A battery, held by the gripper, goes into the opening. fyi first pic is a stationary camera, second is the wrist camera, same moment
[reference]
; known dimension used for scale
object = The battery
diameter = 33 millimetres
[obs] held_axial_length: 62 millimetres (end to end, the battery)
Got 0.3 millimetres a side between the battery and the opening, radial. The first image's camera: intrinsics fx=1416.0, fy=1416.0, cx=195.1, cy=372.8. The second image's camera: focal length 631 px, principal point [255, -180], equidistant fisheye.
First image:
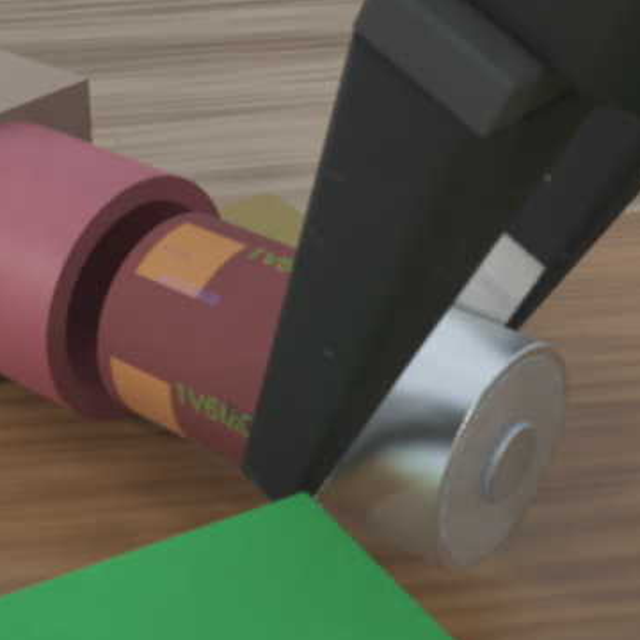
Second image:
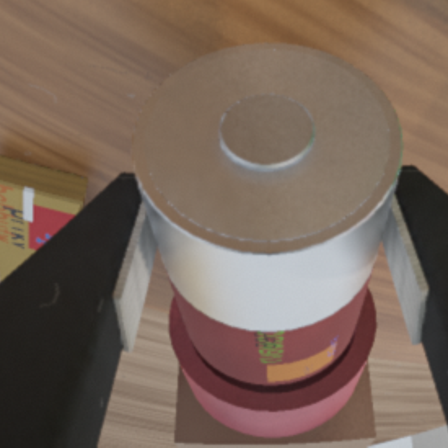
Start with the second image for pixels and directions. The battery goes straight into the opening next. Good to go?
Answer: Yes. It's lined up and straight, so guide it straight in.
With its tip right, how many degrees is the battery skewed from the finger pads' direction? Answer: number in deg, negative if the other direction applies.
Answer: 0
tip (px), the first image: [170, 312]
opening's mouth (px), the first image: [141, 301]
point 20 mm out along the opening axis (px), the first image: [236, 343]
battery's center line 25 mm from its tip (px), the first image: [294, 367]
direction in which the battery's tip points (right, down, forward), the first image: [-0.74, -0.35, 0.57]
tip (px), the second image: [270, 309]
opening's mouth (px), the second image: [272, 318]
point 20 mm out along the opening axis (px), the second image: [271, 282]
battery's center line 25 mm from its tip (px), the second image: [269, 258]
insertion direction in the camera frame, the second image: [0.03, 0.91, 0.42]
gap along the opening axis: 6 mm
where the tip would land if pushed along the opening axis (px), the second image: [271, 318]
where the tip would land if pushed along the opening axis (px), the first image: [142, 300]
